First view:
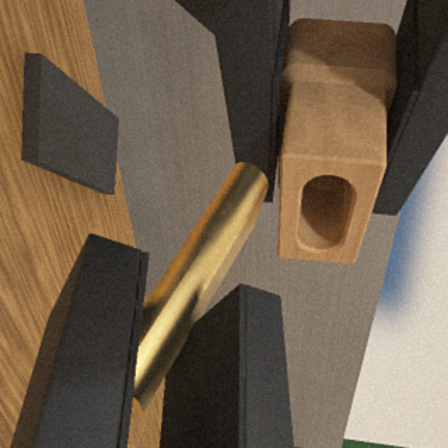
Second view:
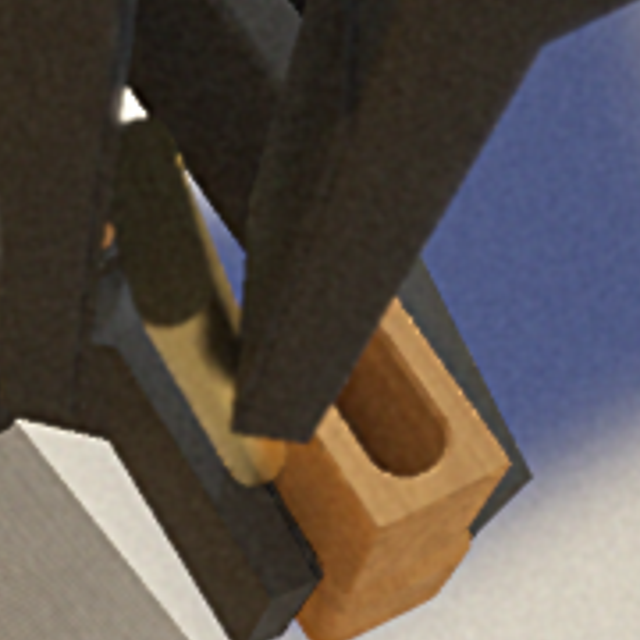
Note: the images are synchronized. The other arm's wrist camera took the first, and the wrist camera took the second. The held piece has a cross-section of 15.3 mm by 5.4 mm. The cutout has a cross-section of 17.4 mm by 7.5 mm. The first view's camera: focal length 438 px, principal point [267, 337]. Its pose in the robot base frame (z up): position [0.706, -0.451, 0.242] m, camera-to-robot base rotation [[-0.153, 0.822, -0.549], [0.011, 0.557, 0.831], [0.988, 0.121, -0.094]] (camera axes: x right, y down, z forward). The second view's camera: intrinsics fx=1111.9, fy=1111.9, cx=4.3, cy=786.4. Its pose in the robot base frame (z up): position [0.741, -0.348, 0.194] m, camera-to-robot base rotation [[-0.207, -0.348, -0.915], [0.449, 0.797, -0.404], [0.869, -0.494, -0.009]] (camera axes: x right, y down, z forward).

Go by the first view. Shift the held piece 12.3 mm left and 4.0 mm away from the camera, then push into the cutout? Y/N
No. That move goes the wrong way. Swing the held piece's rear end 19° right, pivoting on its tip. Turn it 14° counterclockwise, as seen from its rear end. Shift the held piece 12.3 mm right and 4.0 mm away from the camera. Then push it straight in.

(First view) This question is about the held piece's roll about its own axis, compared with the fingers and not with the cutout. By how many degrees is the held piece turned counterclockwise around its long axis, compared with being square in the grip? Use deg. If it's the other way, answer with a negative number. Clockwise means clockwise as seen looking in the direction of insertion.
+23
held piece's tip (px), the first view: [244, 199]
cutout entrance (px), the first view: [323, 218]
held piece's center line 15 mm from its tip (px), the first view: [195, 279]
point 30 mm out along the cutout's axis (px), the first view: [310, 403]
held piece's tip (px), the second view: [241, 408]
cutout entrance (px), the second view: [377, 397]
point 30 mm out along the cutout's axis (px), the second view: [479, 145]
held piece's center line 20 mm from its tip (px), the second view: [195, 312]
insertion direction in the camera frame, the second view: [0.09, 0.23, 0.97]
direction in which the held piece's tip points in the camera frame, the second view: [0.37, 0.05, 0.93]
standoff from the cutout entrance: 1.5 mm
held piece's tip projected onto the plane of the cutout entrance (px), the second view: [239, 416]
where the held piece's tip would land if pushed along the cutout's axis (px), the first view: [245, 191]
